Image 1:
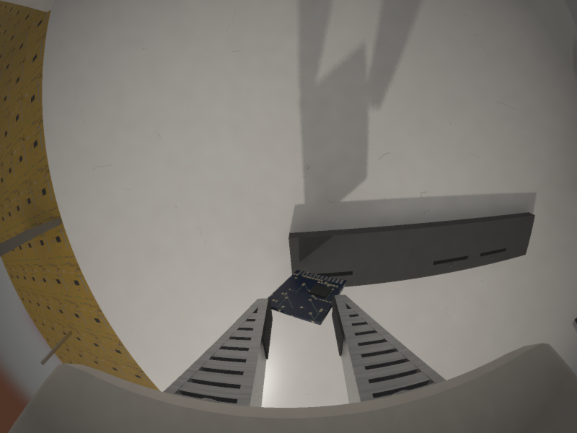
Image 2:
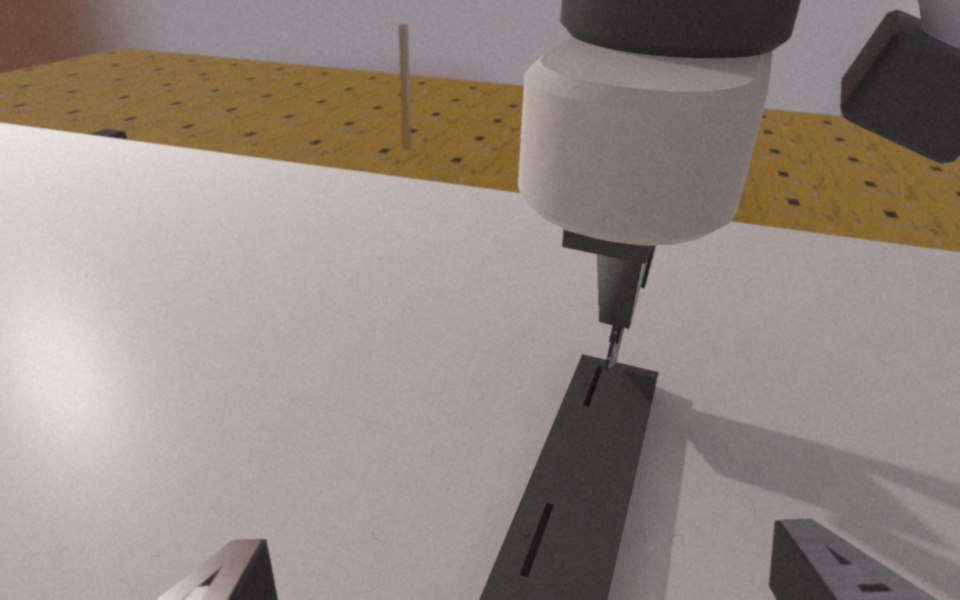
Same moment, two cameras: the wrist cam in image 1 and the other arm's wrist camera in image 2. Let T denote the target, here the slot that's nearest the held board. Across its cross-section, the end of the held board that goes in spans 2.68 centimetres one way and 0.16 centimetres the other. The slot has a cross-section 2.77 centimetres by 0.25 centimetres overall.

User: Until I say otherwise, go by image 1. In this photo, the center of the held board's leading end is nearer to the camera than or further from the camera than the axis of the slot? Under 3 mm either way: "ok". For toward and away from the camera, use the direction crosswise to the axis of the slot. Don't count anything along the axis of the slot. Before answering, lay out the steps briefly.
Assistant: Image 1: leading end at (321, 276), slot at (327, 275)
Image 2: leading end at (610, 365), slot at (593, 384)
Let g be the gap along the axis, d the offset away from image 1's camera, and s the offset to the right in image 1
s ≈ -3.2 mm
In image 1 it looks 0.0 mm out along the axis: 0.54 g + 0.84 d + 0.02 s = 0.0
In image 2 it looks 8.4 mm out along the axis: 0.8 g + 0.01 d - 0.61 s = 8.4
Solving: g = 8.1 mm, d = -5.1 mm
=> nearer
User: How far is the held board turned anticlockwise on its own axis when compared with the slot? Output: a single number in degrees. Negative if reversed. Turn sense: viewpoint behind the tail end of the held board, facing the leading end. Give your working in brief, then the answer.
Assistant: Across its leading end, its midline runs from (297, 270) to (346, 281)
Matched to the slot, that would run from (297, 271) to (346, 280)
So it's rolled about 2° clockwise
=> -2
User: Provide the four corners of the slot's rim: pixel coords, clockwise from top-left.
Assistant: (301, 274), (352, 271), (352, 274), (301, 278)
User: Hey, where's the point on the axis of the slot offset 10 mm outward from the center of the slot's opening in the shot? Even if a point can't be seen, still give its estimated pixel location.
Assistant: (329, 285)
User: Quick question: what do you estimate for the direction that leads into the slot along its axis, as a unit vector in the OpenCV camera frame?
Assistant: [0.06, -0.31, 0.95]
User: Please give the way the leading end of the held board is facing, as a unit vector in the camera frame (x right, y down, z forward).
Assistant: [0.50, -0.28, 0.82]
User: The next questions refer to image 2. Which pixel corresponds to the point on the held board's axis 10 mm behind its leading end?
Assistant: (616, 340)
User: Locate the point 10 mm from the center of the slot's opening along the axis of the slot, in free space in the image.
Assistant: (596, 364)
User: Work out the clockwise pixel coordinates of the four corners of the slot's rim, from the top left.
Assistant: (597, 364), (603, 366), (589, 407), (582, 405)
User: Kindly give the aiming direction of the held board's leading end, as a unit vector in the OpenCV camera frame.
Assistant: [-0.21, 0.97, 0.10]
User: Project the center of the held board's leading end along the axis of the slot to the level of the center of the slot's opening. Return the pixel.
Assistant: (607, 382)
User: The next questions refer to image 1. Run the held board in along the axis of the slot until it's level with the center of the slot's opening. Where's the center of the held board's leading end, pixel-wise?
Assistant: (320, 267)
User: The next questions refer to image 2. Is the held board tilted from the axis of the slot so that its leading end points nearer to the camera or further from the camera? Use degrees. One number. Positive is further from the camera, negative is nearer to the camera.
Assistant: -27
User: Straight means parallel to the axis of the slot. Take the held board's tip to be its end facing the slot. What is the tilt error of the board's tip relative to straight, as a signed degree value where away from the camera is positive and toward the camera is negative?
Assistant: -27°
